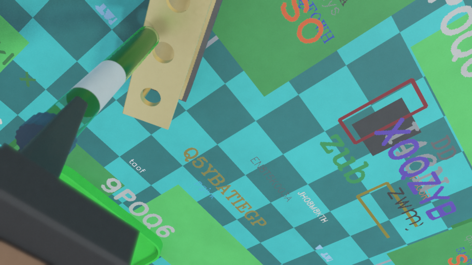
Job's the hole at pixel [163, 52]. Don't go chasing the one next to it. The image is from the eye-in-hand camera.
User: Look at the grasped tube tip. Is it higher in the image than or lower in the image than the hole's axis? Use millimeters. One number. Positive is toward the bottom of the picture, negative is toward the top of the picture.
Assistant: -12
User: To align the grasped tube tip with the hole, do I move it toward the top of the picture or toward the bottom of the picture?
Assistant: Down
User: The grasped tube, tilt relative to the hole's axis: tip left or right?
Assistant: Right
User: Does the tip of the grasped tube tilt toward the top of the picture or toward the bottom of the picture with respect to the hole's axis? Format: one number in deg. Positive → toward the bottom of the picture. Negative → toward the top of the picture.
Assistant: -1
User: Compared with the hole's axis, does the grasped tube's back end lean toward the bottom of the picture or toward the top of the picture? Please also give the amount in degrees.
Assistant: Down, 1 deg
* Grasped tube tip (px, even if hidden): (148, 36)
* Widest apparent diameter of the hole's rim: 23 px
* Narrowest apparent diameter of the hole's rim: 20 px
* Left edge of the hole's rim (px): (152, 52)
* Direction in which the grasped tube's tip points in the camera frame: [0.09, -0.55, 0.83]
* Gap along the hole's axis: 10 mm
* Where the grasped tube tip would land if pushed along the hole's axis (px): (153, 31)
